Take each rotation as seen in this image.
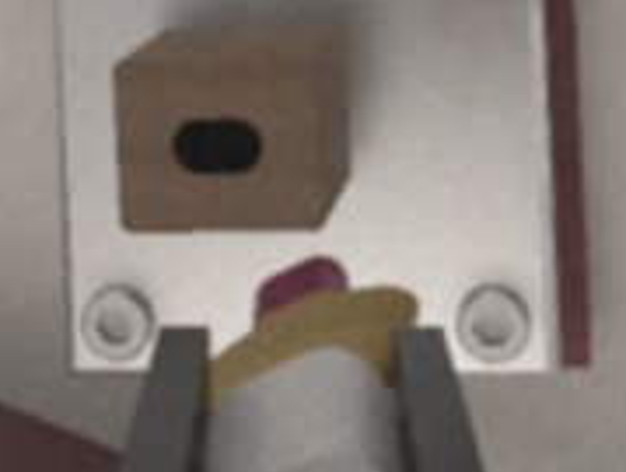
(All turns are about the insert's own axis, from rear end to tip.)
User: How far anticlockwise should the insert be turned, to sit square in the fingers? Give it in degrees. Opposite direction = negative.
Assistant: -26
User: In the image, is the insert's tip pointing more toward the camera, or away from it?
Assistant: away
